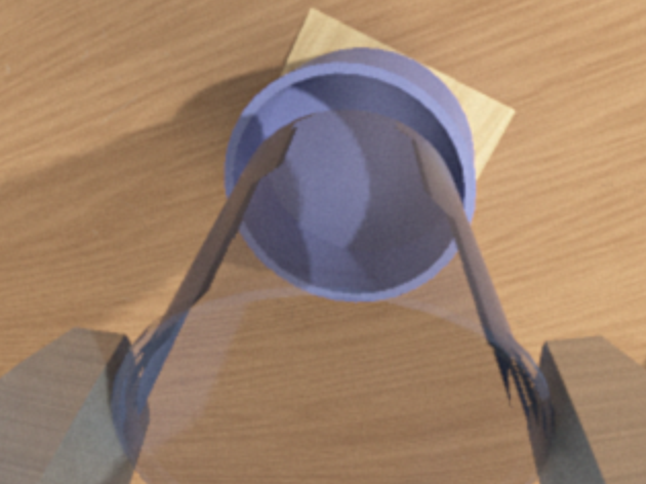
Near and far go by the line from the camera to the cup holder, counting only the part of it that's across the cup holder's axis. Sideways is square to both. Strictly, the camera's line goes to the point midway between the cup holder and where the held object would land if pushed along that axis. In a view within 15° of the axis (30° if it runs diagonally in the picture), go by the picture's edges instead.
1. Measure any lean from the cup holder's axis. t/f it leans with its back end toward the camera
false
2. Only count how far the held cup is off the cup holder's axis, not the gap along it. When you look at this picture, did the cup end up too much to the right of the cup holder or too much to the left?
right
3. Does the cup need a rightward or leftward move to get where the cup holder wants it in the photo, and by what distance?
Leftward, 2 mm
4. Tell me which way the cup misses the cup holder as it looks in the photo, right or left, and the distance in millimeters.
Right, 2 millimeters
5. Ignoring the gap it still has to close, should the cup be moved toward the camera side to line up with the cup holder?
No
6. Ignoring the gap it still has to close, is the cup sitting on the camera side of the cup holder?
Yes
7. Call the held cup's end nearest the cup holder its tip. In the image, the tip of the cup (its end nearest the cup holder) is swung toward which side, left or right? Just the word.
left
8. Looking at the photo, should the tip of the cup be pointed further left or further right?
It should be pointed further right.
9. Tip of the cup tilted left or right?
Left
